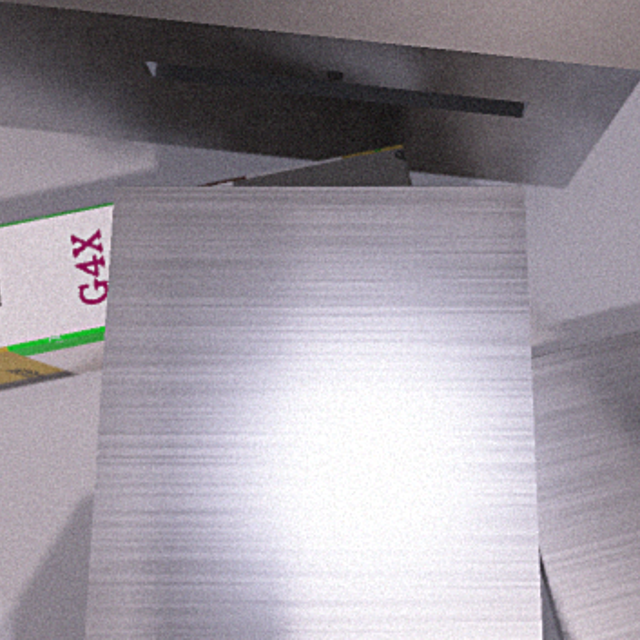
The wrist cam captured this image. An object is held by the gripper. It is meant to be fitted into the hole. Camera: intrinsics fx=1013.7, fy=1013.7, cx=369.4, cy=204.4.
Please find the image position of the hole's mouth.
(336, 90)
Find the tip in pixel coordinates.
(320, 191)
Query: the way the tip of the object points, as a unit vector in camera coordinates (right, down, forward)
[0.00, -0.97, 0.25]
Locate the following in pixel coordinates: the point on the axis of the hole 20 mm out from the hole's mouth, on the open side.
(317, 239)
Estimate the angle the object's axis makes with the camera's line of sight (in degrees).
74.7°
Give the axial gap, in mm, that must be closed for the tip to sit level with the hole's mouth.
15.1 mm
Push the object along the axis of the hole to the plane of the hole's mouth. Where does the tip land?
(335, 75)
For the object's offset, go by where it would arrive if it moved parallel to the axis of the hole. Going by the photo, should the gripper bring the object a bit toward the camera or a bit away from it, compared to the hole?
A bit away from the camera, 4.9 mm.
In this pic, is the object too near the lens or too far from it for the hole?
Too near
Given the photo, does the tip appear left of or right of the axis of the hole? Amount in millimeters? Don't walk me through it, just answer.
left, 0.4 mm
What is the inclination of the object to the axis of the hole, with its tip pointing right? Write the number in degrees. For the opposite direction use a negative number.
-6.6
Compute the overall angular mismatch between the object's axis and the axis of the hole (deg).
6.6°
